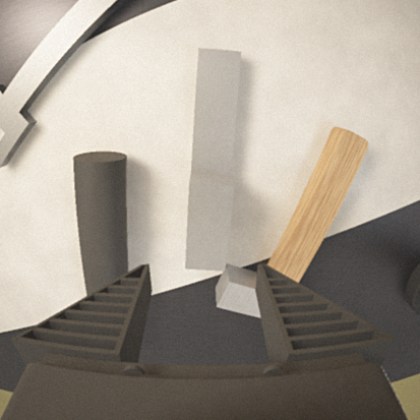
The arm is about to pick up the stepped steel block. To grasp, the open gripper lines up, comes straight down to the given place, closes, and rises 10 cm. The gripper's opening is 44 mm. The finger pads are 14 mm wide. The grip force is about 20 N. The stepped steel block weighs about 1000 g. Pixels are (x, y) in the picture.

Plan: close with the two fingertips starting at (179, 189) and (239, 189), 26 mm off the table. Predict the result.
It's held firmly, and lifts cleanly.
